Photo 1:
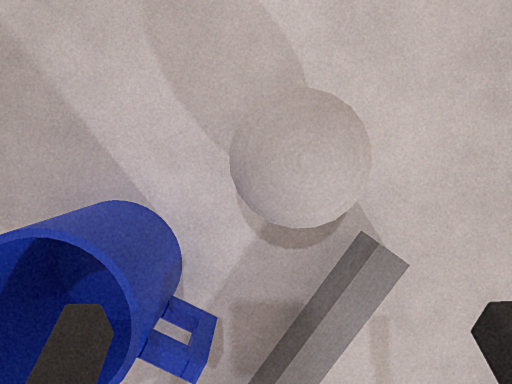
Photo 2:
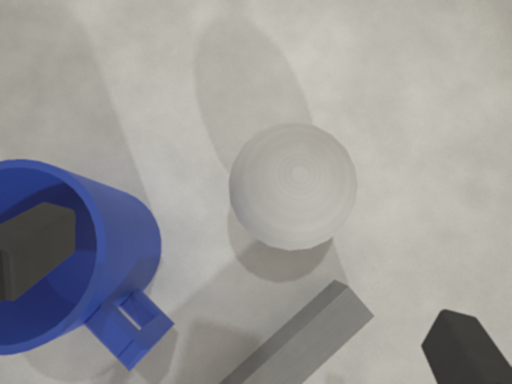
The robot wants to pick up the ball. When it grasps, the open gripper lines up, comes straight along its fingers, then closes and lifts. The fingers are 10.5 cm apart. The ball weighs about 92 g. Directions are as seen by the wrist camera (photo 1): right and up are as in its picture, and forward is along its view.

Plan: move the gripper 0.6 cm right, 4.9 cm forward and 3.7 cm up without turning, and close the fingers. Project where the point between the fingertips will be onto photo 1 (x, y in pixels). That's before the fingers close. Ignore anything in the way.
(295, 189)

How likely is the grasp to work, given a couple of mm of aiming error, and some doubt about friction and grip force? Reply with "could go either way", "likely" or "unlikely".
unlikely
